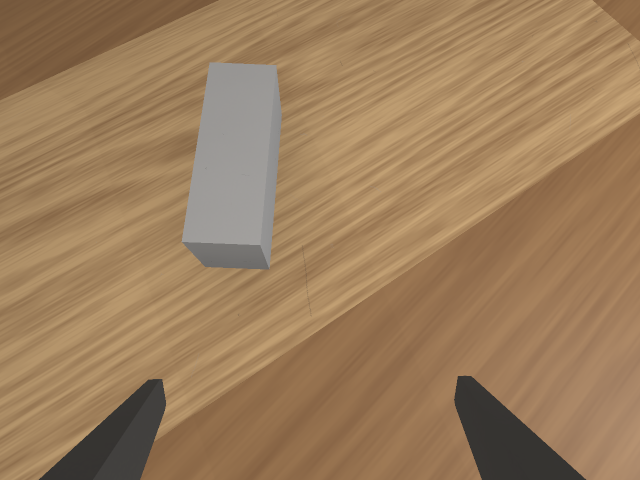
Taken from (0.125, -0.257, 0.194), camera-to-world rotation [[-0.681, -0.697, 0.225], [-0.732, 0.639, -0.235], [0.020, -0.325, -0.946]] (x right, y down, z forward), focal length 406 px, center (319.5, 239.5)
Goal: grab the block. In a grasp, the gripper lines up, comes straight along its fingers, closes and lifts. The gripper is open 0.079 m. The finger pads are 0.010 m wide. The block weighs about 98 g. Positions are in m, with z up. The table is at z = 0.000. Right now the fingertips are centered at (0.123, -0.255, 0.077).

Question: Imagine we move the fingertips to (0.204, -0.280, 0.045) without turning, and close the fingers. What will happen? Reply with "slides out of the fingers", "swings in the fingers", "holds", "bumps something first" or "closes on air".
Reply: closes on air

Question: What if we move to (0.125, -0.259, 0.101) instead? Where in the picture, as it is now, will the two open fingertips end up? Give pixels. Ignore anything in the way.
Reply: (139, 374) and (501, 370)

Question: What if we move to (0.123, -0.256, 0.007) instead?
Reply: (221, 384) and (404, 382)

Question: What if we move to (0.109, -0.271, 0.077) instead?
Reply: (244, 387) and (533, 384)

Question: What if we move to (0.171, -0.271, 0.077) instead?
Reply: (113, 230) and (371, 229)

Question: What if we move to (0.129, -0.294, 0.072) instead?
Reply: (262, 283) and (518, 282)

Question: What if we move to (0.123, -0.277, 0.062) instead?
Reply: (239, 340) and (488, 337)
